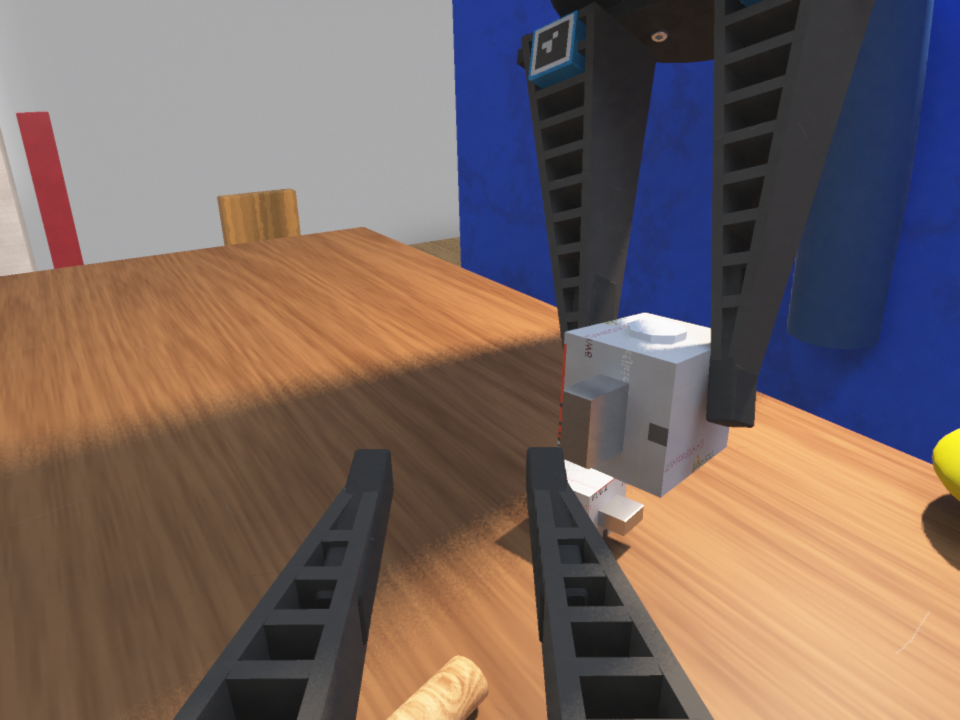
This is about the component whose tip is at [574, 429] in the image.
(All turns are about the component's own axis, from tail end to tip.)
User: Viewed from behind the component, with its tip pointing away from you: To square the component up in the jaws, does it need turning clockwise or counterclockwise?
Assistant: Clockwise
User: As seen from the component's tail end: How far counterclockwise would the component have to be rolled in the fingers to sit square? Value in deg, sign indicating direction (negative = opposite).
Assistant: -17
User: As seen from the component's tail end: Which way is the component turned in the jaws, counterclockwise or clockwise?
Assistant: Counterclockwise
